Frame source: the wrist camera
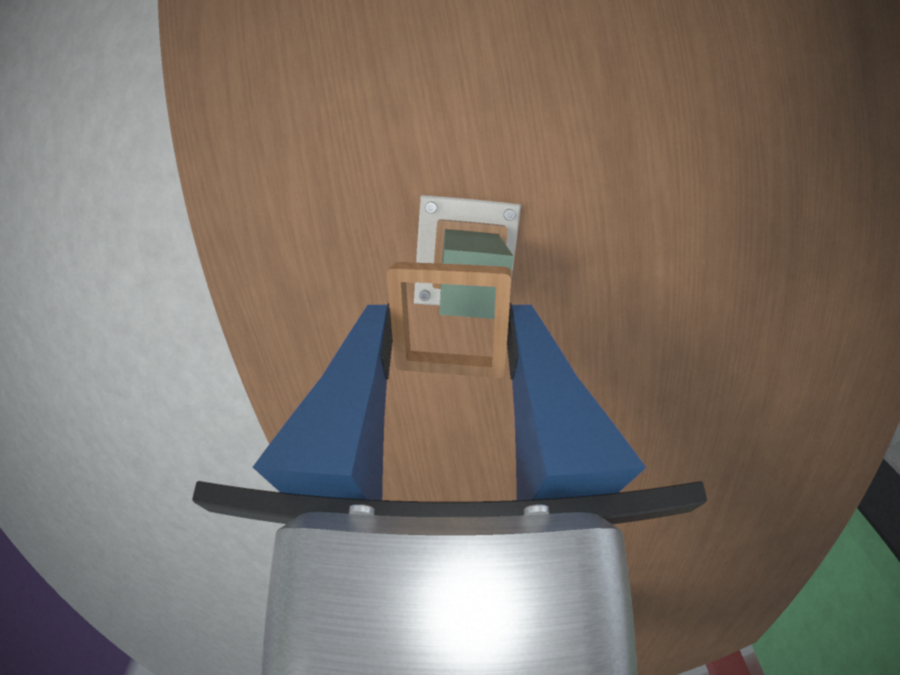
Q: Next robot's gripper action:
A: Tilt the grasped piece's rear end 10° right and 6° toward the camera, pivoting on its leading end. Roll it 5° clockwise, as seen from its rear end. Move the grasped piece 9.6 mm right and 1.6 mm away from the camera. Then push it straight on.
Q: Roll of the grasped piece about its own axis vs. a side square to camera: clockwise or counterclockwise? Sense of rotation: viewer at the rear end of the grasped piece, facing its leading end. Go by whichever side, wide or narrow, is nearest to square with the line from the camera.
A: Counterclockwise
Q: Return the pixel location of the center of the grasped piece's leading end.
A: (451, 316)
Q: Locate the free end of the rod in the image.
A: (475, 285)
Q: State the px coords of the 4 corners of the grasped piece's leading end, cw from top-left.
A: (391, 261), (511, 266), (504, 367), (399, 359)
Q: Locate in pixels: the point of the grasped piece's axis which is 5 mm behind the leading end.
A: (448, 324)
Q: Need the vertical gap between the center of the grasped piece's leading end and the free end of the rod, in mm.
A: 33.8 mm
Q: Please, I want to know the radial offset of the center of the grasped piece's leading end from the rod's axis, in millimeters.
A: 9.7 mm
